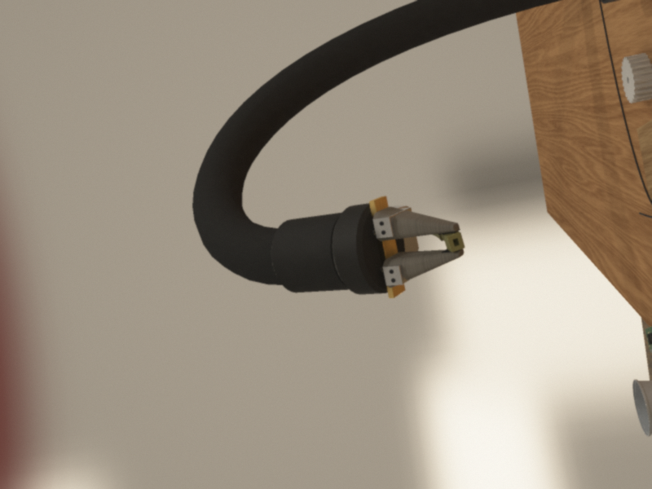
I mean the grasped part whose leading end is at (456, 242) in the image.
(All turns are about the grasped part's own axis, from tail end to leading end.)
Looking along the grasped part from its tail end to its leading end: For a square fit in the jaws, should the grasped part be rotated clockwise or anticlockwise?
anticlockwise

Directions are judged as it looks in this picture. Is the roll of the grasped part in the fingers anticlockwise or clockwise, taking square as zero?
anticlockwise
